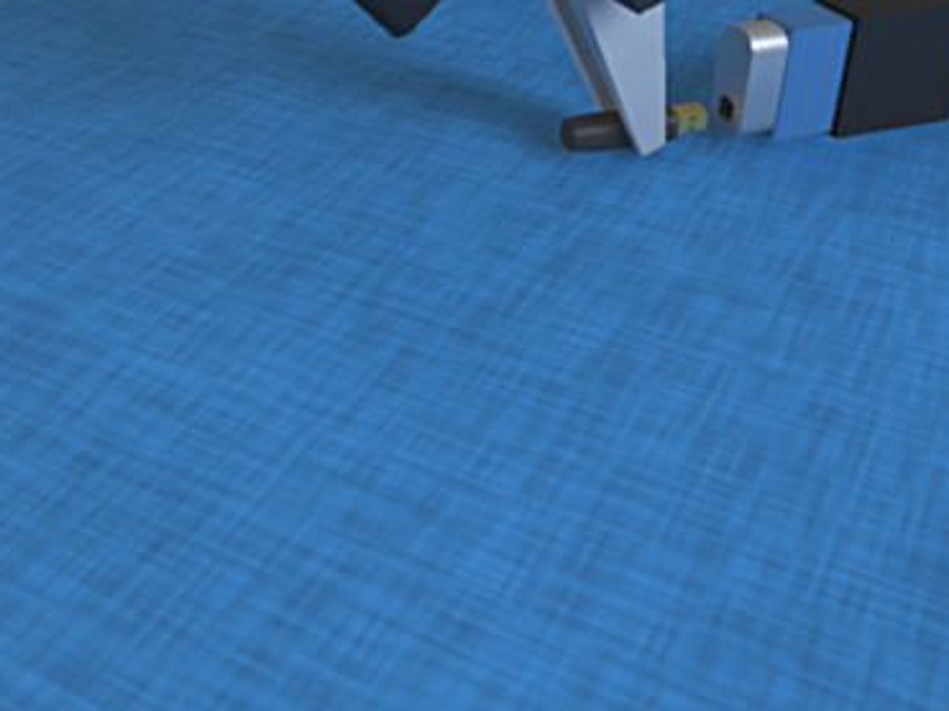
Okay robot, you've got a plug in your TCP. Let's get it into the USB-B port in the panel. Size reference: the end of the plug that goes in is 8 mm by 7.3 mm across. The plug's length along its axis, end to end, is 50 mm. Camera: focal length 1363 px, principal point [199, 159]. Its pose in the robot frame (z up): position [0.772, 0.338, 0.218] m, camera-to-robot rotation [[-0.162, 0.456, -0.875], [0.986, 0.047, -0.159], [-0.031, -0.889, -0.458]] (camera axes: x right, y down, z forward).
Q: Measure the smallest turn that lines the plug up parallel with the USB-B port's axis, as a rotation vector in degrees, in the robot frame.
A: [-1, 0, 4]
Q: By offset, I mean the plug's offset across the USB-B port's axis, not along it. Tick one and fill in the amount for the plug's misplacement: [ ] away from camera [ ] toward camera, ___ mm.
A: Away from camera, 3.6 mm
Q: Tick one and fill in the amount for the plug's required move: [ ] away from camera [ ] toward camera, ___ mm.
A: Toward camera, 3.6 mm
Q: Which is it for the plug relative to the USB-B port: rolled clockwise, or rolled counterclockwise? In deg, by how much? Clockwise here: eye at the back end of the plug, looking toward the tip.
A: Unclear from this view: probably between 8° clockwise and 36° counterclockwise. I'd look again from closer, or from another side.
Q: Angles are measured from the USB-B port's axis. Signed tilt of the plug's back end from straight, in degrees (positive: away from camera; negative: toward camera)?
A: +4°
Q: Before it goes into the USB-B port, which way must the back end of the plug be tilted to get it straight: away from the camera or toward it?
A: The back end must be tilted 4° toward the camera.
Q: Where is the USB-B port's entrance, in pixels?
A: [726, 108]
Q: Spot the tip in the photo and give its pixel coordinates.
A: [702, 117]
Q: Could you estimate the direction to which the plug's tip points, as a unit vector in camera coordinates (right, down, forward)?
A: [0.98, -0.13, 0.15]
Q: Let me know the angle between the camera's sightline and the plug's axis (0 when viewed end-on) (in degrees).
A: 61
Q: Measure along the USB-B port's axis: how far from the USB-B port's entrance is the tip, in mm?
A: 7.4 mm
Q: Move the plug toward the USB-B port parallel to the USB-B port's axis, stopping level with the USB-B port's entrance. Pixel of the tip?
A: [720, 114]
